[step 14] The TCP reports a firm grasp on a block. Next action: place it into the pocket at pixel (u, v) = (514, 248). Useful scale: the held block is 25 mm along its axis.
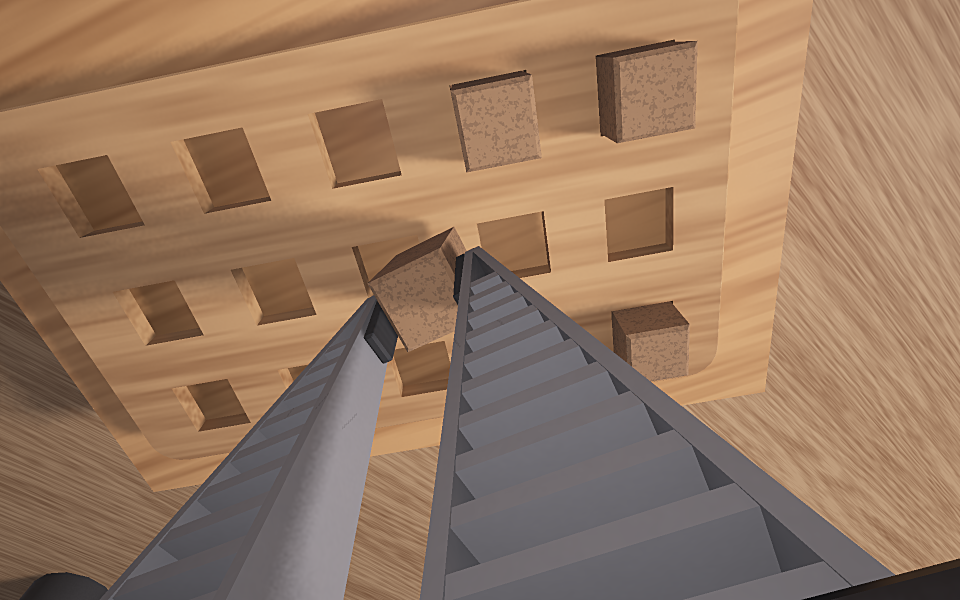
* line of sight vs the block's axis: 16°
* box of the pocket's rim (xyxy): [476, 211, 551, 283]
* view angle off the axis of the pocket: 22°

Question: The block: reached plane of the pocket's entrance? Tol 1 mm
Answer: no

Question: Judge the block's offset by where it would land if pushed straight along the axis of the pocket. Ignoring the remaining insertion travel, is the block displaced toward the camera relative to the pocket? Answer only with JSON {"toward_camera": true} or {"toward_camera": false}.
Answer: {"toward_camera": false}

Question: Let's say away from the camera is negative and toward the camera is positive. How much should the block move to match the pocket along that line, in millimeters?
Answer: +1.5 mm

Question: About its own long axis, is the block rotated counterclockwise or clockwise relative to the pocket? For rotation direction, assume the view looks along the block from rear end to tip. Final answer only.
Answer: counterclockwise

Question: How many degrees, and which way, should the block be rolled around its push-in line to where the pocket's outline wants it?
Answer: 16° clockwise.

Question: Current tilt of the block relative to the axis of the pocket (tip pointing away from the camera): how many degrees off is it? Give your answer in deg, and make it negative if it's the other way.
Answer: 10

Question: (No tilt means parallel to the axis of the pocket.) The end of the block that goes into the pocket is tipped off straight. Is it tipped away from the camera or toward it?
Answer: away
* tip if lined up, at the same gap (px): [516, 256]
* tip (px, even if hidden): [440, 269]
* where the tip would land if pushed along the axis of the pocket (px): [441, 261]

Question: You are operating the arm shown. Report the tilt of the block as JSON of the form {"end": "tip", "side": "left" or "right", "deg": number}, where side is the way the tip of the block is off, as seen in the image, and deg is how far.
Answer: {"end": "tip", "side": "right", "deg": 4}

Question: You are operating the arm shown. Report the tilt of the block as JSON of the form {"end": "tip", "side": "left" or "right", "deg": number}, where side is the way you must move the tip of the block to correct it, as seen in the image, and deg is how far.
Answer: {"end": "tip", "side": "left", "deg": 4}
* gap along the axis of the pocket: 4.8 mm
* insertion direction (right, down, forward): [-0.04, -0.46, 0.89]
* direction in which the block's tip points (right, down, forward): [0.05, -0.31, 0.95]
